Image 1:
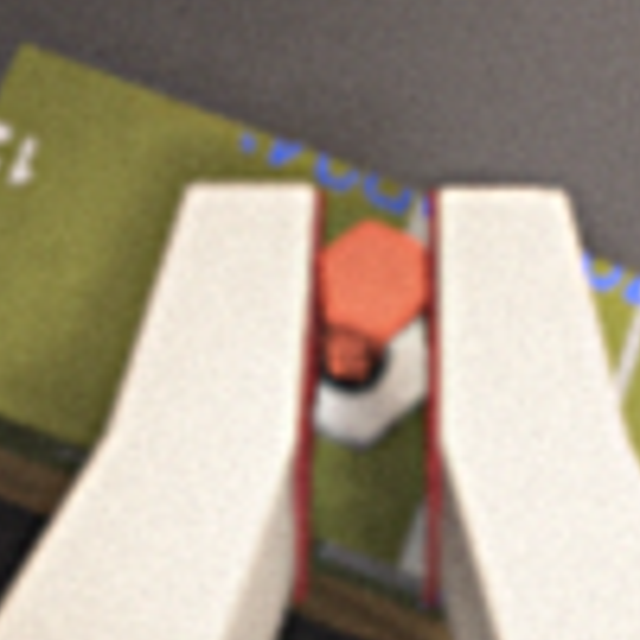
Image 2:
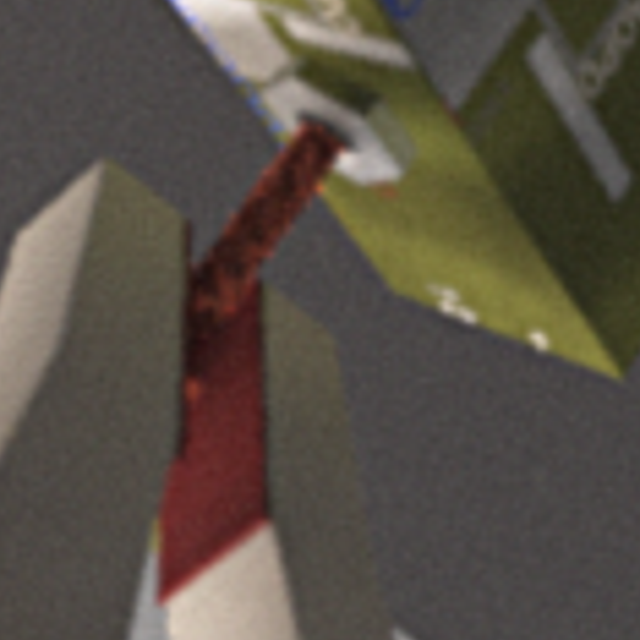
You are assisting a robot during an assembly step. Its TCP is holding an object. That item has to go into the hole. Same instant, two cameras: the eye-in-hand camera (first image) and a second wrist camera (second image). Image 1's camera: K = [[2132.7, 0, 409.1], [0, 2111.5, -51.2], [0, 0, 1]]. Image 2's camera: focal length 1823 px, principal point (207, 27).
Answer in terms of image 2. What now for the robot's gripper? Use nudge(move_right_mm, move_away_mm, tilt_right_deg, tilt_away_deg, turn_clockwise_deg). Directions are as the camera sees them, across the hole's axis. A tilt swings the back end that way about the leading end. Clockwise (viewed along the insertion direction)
nudge(0.1, -0.3, 0, 0, 0)
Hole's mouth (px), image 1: (350, 355)
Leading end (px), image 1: (351, 350)
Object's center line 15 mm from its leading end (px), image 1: (365, 307)
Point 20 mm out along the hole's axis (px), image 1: (372, 297)
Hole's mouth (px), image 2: (327, 136)
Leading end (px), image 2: (323, 137)
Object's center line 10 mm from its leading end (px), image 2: (245, 243)
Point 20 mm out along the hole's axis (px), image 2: (165, 353)
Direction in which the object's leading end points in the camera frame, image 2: [0.58, -0.74, 0.34]
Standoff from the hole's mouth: 0.2 mm
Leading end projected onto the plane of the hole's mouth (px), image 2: (324, 136)
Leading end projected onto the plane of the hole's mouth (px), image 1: (350, 350)

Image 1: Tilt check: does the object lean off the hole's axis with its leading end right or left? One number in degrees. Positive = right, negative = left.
0

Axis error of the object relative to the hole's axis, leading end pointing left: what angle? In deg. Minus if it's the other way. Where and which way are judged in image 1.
0
